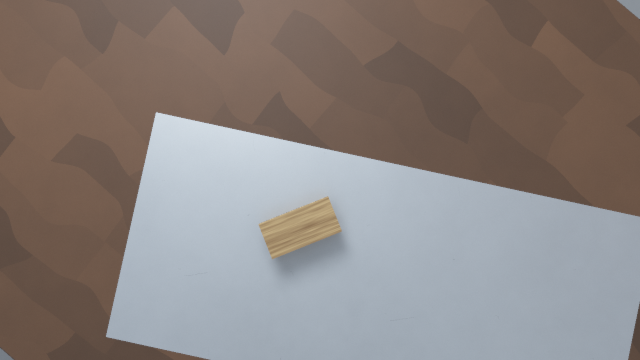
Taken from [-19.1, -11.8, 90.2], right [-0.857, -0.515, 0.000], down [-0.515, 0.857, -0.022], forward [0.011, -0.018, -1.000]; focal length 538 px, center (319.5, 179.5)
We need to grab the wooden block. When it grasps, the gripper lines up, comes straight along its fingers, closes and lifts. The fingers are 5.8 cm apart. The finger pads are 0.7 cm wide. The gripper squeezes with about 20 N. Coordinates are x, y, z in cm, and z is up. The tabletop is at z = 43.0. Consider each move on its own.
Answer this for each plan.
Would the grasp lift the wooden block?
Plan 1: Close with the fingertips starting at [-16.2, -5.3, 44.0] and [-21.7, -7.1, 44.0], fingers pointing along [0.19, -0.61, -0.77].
No
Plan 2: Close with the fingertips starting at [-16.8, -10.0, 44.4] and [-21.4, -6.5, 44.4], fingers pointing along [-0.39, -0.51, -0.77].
Yes
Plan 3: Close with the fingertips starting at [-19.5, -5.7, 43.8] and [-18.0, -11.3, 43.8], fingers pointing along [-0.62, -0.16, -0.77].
No
